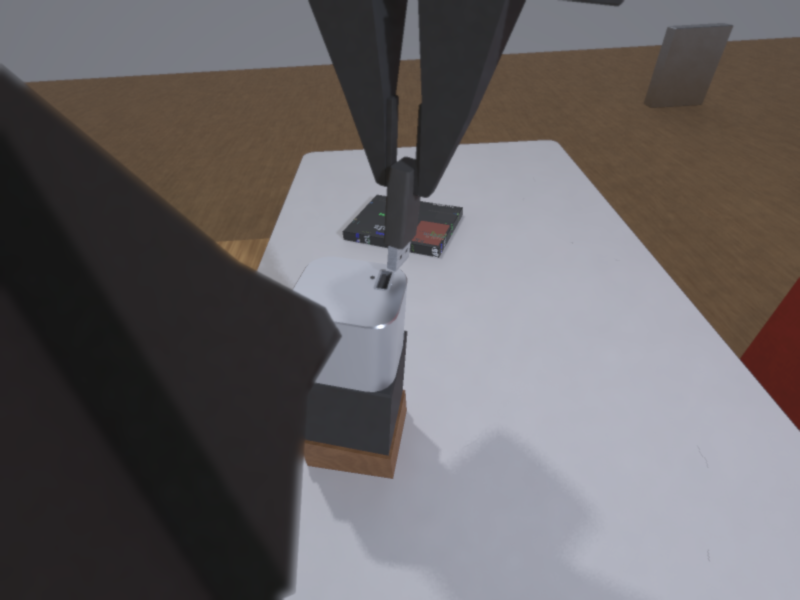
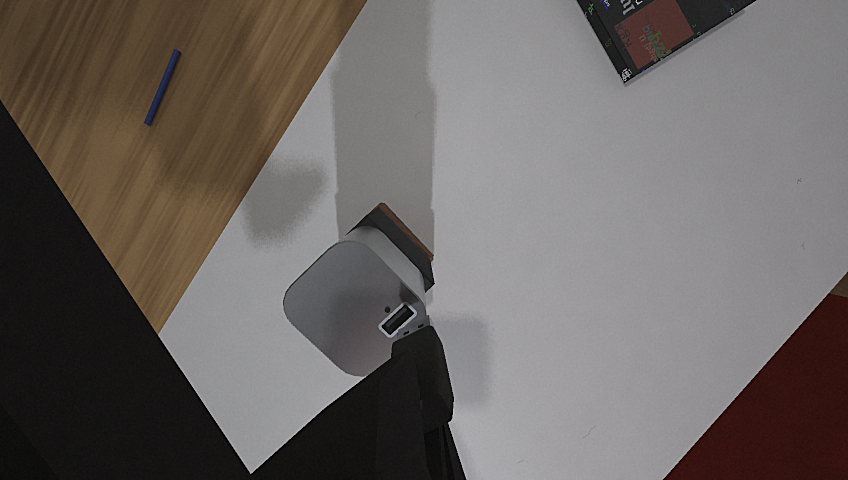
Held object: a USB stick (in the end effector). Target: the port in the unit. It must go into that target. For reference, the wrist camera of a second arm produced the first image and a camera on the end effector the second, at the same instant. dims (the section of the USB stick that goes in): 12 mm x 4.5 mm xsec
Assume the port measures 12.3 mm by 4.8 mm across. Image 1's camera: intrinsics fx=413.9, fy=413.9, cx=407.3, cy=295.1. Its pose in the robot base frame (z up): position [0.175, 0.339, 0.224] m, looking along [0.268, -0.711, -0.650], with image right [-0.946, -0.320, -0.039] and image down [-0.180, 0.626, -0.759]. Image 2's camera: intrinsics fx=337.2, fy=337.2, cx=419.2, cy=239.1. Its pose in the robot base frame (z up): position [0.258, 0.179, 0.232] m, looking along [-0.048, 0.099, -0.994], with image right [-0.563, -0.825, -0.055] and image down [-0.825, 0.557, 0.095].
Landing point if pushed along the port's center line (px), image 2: [416, 320]
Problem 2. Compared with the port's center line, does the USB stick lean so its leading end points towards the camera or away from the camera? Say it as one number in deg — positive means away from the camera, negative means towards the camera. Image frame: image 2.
-1
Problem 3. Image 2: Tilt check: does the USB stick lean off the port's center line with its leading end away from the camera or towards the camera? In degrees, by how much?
Towards, 1°
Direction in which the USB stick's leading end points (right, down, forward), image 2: [-0.04, -0.18, 0.98]
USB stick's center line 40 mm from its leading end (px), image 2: [421, 405]
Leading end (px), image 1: [397, 263]
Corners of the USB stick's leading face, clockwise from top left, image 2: [397, 329], [429, 314], [434, 325], [403, 340]
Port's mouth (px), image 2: [397, 319]
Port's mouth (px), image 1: [384, 279]
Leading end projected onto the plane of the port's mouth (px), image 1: [397, 274]
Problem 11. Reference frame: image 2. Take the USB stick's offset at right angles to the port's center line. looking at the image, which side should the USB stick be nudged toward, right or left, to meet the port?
left
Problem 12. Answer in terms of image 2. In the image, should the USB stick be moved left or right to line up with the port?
Left
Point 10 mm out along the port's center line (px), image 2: [396, 331]
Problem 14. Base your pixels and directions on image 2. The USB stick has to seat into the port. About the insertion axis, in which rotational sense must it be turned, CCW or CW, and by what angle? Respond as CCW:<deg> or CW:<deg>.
CCW:17
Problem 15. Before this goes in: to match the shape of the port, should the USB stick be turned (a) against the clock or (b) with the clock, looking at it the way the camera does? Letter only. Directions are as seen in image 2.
a
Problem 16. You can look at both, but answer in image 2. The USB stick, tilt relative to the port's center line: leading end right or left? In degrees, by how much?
Left, 2°
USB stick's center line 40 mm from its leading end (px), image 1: [406, 174]
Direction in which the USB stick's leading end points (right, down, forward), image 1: [-0.09, 0.75, 0.66]
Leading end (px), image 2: [416, 327]
